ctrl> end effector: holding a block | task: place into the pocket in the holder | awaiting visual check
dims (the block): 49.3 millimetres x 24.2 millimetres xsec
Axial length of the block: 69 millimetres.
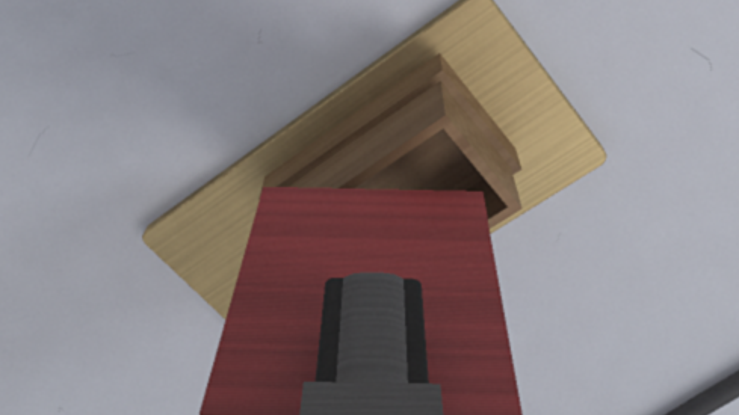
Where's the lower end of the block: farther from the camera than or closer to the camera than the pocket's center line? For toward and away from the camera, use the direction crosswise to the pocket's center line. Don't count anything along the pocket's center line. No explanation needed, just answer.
Closer

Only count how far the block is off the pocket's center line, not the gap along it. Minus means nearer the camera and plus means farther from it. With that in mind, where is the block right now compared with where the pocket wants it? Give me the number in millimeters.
-2.7 mm

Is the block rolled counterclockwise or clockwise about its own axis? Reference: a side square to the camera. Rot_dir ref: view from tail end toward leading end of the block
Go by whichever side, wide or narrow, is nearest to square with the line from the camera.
Counterclockwise

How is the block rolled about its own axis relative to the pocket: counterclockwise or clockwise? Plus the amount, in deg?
Clockwise, 39°

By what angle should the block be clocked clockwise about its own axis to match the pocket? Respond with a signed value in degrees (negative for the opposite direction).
-39

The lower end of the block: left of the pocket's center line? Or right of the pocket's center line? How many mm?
Left, 3.9 mm

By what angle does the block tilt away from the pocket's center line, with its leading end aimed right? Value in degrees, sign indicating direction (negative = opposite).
1
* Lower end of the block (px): (372, 233)
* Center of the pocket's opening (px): (388, 225)
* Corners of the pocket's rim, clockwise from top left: (272, 243), (443, 128), (508, 207), (340, 312)
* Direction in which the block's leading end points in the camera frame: [0.03, -0.44, 0.90]
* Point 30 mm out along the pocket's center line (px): (388, 303)
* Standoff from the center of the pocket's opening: 7.8 mm
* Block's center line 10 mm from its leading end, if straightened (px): (371, 258)
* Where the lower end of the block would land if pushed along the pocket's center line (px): (372, 215)
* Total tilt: 1°
